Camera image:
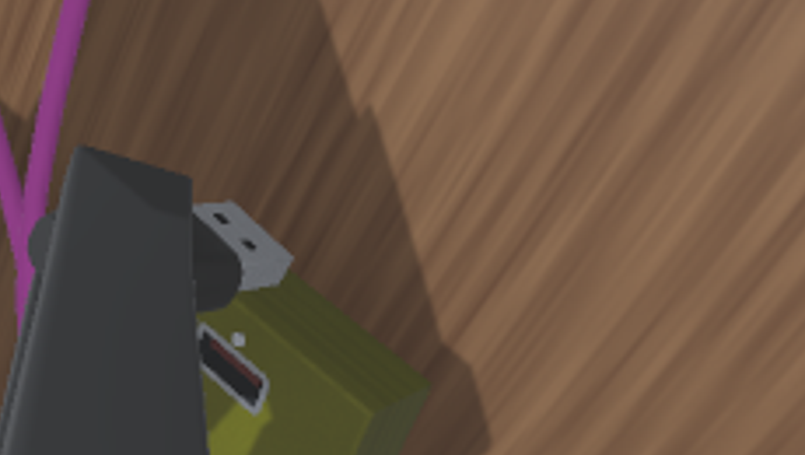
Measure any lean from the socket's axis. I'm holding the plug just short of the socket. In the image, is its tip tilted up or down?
Down
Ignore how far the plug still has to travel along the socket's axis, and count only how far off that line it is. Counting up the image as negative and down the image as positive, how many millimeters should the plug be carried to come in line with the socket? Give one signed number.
+14.6 mm
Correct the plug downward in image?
Yes
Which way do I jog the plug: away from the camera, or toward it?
away
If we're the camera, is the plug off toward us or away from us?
toward us
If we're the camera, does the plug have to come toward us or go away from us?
away from us
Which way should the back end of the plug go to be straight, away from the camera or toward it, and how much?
Away from the camera, 8 degrees.
